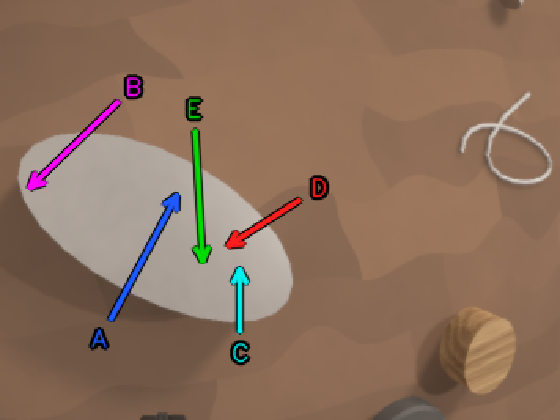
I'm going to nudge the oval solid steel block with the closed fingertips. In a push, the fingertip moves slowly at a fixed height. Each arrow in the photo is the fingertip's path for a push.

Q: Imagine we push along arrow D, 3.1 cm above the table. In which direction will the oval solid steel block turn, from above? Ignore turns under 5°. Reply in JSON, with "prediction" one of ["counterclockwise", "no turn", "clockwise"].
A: {"prediction": "clockwise"}
